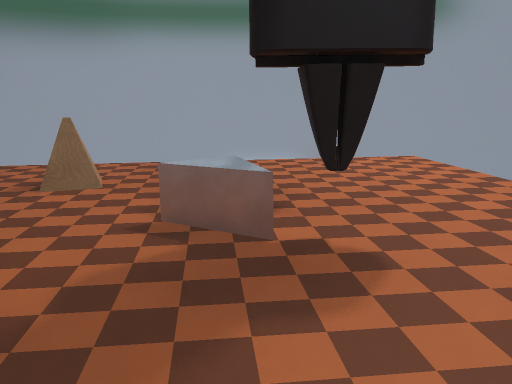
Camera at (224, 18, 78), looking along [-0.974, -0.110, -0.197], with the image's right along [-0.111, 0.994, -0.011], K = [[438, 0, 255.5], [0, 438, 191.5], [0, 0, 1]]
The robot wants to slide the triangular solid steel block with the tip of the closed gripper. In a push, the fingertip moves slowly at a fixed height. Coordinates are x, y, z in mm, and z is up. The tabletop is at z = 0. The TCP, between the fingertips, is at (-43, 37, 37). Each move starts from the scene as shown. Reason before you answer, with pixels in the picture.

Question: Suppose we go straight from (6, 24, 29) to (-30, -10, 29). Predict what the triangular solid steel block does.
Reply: Center of mass: (220, 192)
Path: (316, 200) to (256, 186)
The line of the push goes through the center of mass.
That leaves almost no lever to turn it.
Answer: It slides along with almost no turn.

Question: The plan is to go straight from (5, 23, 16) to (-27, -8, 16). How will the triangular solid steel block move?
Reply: Center of mass: (220, 192)
Path: (313, 225) to (260, 209)
The line of the push goes through the center of mass.
That leaves almost no lever to turn it.
Answer: It slides along with almost no turn.

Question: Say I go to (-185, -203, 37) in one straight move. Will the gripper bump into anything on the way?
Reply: Path of the gripper's tip: (336, 170) to (78, 147)
Height above the table: 37 mm to 37 mm
After 63 mm, a finger hits the triangular solid steel block at (245, 160).
Answer: Yes
